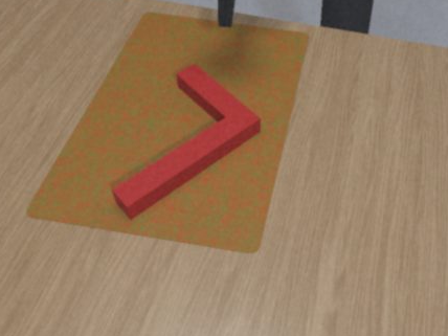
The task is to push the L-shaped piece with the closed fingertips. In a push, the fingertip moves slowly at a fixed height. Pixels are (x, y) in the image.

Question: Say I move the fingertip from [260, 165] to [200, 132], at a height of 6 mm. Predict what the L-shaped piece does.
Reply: It slides, and turns counterclockwise by about 25° (seen from above).
